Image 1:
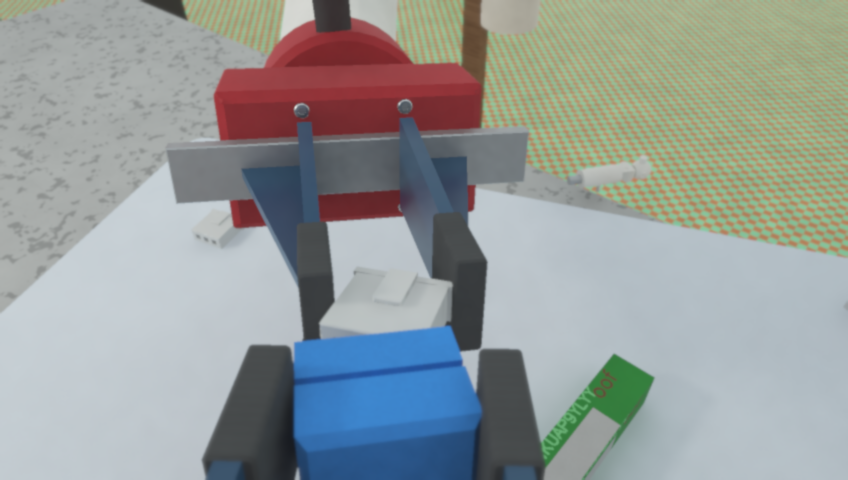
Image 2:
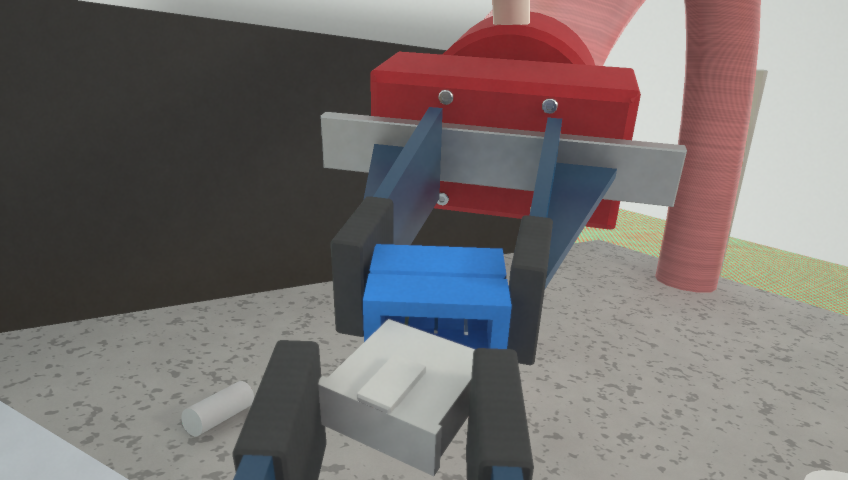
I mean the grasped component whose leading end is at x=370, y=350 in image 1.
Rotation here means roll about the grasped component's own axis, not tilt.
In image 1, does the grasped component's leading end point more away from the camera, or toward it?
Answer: Toward
